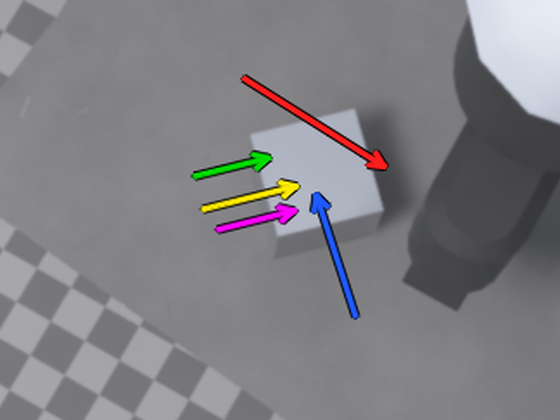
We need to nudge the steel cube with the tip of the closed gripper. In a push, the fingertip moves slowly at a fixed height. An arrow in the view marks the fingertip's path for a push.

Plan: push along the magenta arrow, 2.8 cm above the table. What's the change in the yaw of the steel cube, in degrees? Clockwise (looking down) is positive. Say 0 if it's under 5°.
-22
